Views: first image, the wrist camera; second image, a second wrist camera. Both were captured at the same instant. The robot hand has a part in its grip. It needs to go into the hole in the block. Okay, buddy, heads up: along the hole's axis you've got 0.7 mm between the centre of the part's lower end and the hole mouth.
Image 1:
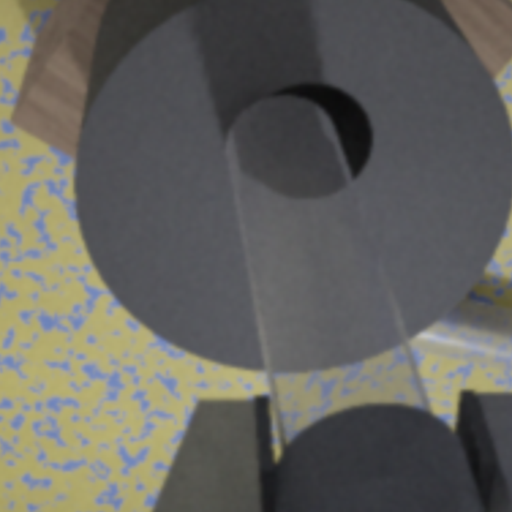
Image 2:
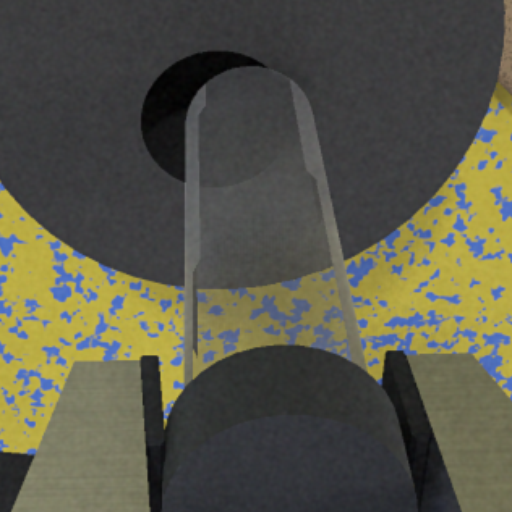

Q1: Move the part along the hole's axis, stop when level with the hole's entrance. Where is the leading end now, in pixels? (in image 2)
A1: (248, 122)
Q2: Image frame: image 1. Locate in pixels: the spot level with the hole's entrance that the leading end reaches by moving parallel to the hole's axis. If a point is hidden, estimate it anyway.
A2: (280, 141)
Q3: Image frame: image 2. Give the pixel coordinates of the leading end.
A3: (249, 124)
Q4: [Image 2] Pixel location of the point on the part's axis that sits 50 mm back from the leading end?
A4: (264, 273)
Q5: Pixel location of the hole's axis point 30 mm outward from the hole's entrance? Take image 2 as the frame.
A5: (227, 210)
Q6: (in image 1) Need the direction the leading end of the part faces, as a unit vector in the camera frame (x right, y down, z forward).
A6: [-0.09, -0.61, 0.78]
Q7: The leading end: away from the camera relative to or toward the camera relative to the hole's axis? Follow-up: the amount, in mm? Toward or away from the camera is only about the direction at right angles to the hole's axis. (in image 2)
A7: away, 1.3 mm
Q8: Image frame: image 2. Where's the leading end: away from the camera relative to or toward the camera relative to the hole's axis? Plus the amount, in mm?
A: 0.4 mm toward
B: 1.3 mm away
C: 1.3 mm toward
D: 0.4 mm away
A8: B
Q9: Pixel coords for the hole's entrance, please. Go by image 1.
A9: (309, 142)
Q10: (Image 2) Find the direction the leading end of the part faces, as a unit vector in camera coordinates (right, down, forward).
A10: [0.05, -0.49, 0.87]
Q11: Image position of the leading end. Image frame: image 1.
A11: (280, 142)
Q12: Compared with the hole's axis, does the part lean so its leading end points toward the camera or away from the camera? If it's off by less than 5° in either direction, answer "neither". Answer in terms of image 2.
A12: neither
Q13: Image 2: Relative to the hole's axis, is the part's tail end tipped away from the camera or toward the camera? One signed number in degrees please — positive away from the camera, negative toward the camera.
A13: -3
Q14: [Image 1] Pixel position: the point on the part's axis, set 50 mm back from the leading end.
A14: (323, 301)
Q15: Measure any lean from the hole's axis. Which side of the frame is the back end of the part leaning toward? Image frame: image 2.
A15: Left
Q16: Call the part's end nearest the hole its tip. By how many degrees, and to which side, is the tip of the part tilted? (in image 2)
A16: 2° to the right
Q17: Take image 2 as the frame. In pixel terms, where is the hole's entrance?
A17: (215, 121)
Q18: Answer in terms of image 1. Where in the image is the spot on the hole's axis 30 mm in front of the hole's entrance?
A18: (328, 221)
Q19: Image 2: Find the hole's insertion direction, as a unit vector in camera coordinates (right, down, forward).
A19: [0.01, -0.53, 0.85]
